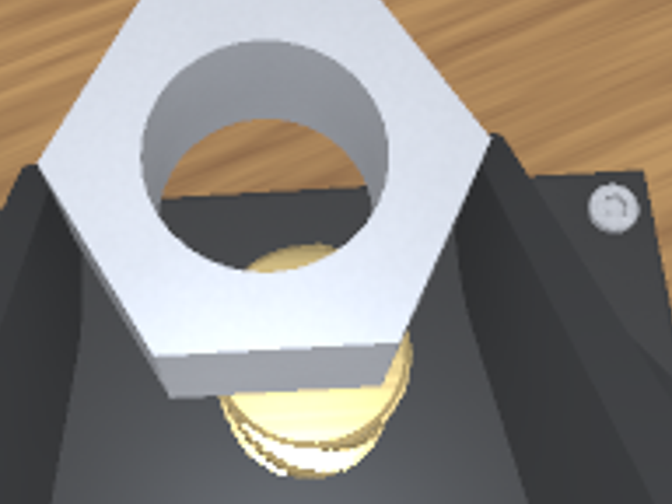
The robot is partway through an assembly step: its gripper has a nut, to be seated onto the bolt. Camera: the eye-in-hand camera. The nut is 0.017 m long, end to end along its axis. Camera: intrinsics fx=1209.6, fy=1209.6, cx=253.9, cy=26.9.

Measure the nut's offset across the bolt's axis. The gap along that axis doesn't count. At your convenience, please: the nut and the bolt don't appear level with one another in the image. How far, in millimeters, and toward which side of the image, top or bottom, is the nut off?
Toward the top, 10.2 mm

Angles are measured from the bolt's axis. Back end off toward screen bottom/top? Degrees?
Toward screen top, 3°
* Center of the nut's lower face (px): [265, 217]
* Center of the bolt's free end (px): [310, 342]
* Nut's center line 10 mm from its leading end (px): [265, 180]
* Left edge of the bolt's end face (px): [215, 343]
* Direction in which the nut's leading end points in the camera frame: [0.01, 0.46, 0.89]
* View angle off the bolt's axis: 10°
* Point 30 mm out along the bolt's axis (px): [315, 267]

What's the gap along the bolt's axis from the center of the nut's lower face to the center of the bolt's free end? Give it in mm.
Can't tell exactly from nearly end-on: probably 0 to 12 mm. A side view would settle it.
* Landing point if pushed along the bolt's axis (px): [267, 238]
